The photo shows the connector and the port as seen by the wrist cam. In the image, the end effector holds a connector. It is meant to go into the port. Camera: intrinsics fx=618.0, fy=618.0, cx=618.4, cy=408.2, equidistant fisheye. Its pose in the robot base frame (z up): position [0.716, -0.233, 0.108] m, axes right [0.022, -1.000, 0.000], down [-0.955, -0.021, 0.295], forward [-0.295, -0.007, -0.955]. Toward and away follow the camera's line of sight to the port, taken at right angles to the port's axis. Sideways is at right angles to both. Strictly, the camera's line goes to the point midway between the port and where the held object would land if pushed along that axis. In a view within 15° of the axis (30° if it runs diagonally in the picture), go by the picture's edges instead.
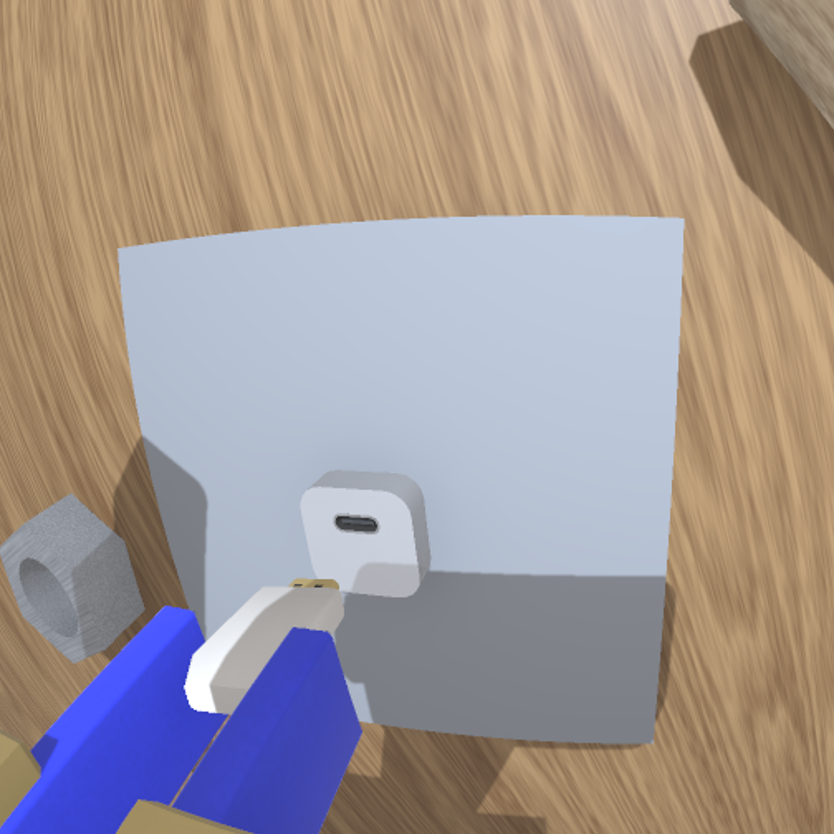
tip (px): (315, 585)
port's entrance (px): (356, 524)
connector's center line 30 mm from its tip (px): (243, 673)
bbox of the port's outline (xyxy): [335, 515, 377, 532]
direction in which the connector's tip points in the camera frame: [-0.15, -0.09, 0.98]
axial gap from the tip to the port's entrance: 19.9 mm
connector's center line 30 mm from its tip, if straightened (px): (226, 709)
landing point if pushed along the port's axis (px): (359, 528)
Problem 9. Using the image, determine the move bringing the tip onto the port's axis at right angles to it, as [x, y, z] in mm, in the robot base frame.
[1.0, 0.5, 0.0]
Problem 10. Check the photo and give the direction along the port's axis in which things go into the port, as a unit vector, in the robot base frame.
[0.00, 0.00, -1.00]
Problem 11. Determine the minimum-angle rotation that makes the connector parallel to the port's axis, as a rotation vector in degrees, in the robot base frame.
[-9, -12, 0]
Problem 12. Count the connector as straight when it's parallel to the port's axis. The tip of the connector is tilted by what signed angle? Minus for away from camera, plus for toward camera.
-14.8°
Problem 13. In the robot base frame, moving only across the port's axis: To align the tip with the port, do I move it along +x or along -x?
+x
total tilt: 14.9°
